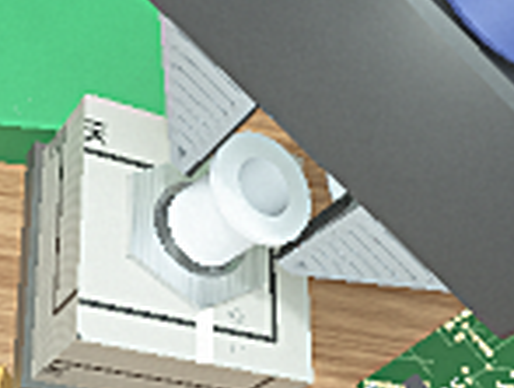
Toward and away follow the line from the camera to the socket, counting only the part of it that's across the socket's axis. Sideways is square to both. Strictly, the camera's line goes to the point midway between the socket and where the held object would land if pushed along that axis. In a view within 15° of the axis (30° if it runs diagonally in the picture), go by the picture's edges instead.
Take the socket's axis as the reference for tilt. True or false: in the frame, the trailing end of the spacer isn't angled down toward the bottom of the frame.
False
